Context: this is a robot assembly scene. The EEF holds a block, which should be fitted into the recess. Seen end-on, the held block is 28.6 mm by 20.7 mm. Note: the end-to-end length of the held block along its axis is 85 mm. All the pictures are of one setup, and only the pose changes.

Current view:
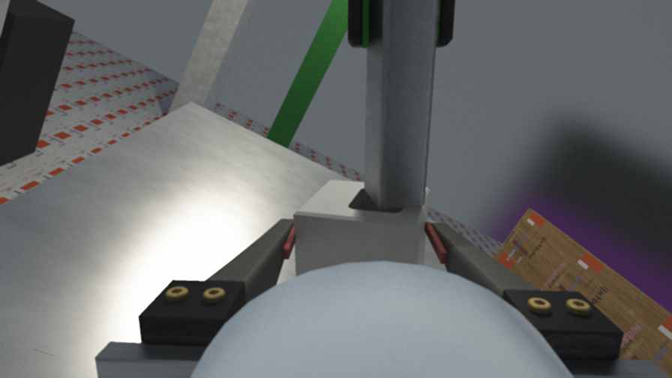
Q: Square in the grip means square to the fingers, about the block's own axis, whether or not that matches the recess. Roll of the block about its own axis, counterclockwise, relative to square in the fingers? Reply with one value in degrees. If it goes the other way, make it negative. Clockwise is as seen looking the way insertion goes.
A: 12
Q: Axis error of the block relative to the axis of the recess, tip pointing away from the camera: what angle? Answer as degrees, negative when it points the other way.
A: 1
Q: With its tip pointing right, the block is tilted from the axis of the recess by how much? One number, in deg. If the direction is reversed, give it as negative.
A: 0

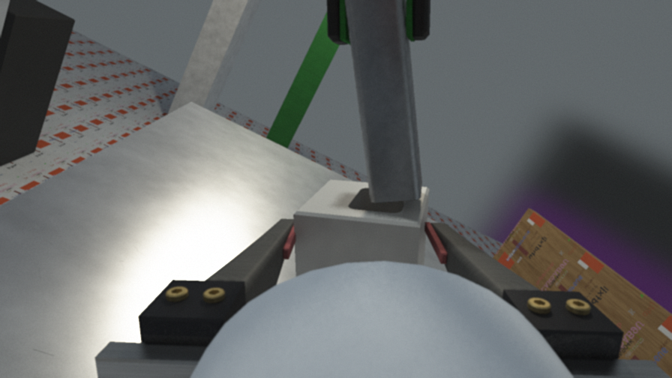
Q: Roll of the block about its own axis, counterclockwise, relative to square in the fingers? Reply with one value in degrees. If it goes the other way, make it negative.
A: 4
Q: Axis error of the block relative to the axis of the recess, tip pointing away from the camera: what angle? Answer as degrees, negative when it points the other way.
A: -2
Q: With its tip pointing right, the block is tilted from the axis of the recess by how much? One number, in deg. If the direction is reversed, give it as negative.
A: 8
